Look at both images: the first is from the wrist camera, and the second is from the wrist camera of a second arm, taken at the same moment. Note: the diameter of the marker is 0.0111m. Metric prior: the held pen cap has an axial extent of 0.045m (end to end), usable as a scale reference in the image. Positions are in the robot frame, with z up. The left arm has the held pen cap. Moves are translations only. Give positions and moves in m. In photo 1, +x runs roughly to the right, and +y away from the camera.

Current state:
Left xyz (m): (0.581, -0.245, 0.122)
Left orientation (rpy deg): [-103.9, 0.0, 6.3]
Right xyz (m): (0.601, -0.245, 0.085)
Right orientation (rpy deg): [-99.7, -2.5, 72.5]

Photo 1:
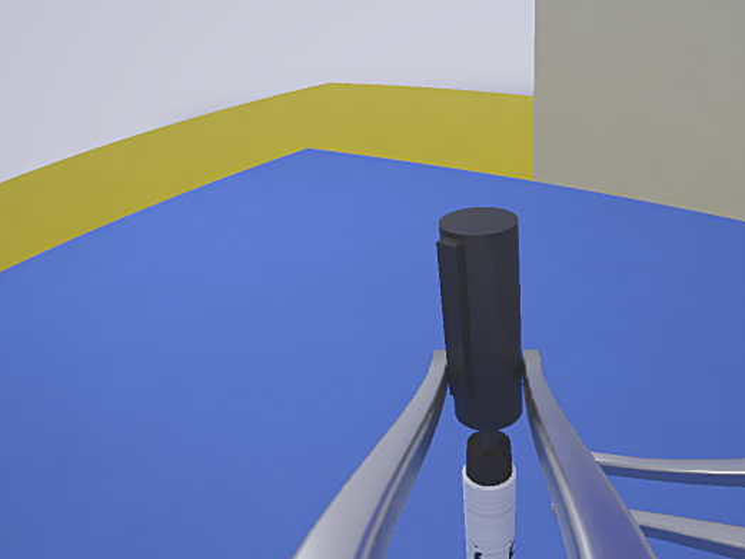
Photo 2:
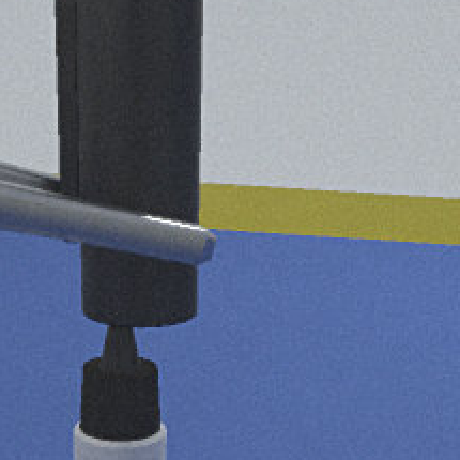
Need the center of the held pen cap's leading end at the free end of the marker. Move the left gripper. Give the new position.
(0.581, -0.248, 0.120)
